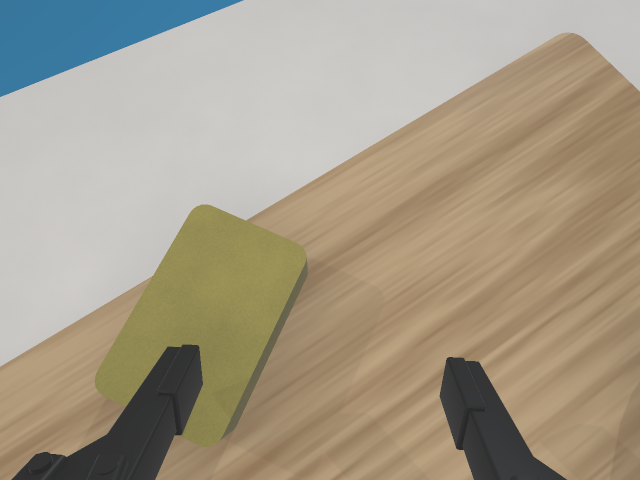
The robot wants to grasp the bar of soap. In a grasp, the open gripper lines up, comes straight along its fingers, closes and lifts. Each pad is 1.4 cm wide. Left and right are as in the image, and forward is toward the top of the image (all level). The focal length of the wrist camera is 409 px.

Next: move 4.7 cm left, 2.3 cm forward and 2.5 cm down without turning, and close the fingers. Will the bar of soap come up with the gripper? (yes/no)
yes

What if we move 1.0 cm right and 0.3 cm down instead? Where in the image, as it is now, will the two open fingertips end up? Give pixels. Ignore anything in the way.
(233, 365) and (469, 376)
